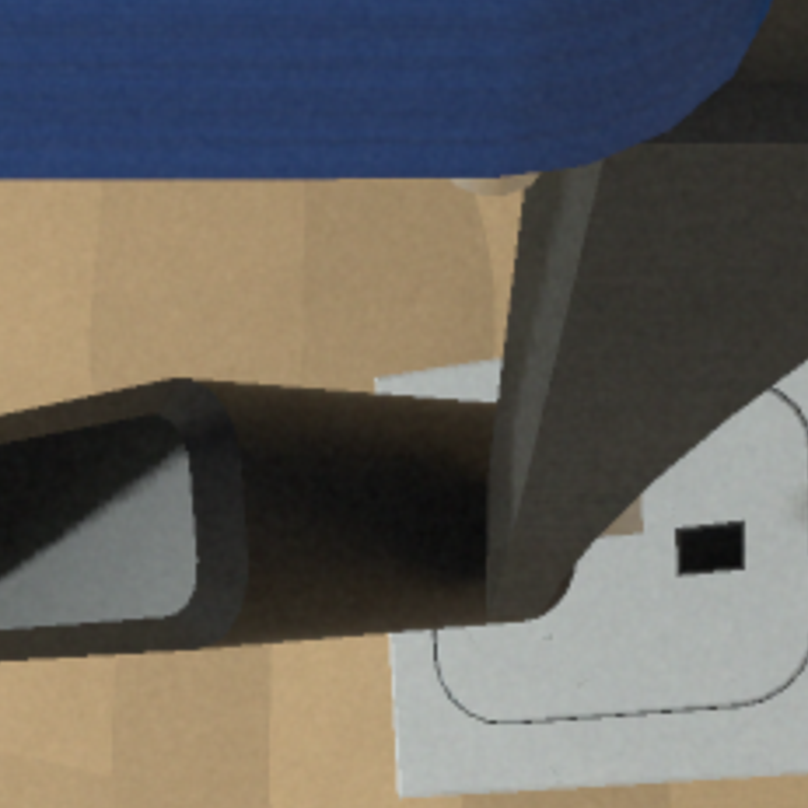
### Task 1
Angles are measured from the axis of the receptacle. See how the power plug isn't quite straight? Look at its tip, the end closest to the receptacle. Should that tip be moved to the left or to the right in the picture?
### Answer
Left
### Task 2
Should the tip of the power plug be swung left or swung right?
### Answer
It should be swung left.
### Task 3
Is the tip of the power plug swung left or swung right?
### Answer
It's swung right.
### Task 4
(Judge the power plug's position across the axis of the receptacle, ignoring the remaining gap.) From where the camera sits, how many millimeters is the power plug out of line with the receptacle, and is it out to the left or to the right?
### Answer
3.7 mm, to the left
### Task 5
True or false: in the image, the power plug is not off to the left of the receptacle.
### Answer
False
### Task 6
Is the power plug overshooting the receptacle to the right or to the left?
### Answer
left
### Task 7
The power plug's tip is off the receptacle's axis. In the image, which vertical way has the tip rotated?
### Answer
Up
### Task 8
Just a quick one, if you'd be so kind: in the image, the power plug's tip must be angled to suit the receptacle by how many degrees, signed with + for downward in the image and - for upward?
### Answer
+6°
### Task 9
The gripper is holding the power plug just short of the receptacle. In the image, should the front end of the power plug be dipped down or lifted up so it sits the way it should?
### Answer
down
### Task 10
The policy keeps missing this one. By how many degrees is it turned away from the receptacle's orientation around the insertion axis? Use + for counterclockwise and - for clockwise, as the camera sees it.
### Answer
-3°
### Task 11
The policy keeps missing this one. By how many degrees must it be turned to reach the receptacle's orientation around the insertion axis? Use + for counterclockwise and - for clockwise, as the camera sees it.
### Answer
3°
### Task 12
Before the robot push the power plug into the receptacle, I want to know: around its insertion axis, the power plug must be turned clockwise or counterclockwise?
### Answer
Counterclockwise
